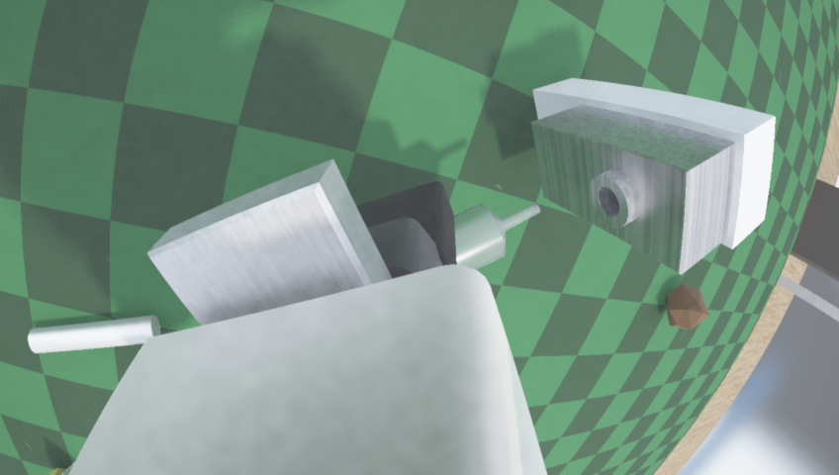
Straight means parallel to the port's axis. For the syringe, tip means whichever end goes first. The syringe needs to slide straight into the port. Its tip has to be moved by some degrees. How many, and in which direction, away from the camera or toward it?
7 degrees, away from the camera.

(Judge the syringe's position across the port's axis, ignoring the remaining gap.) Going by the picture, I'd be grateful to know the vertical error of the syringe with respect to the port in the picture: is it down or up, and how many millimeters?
Up, 6.6 mm

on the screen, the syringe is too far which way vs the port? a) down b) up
b

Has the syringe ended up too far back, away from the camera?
Yes
